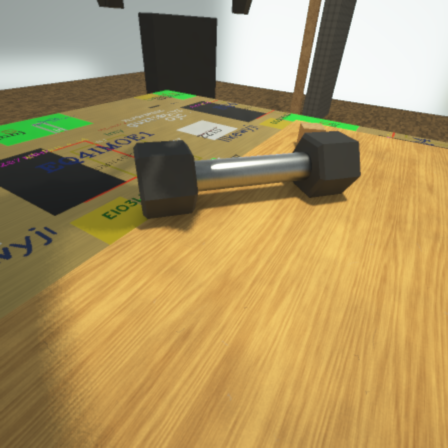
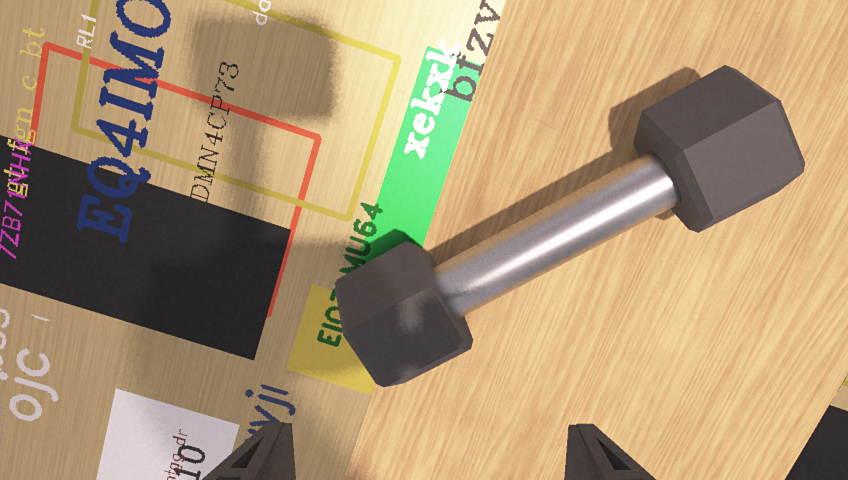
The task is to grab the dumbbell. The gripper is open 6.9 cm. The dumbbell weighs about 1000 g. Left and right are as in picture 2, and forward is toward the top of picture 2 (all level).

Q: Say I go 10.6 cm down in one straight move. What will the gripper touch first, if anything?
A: The dumbbell
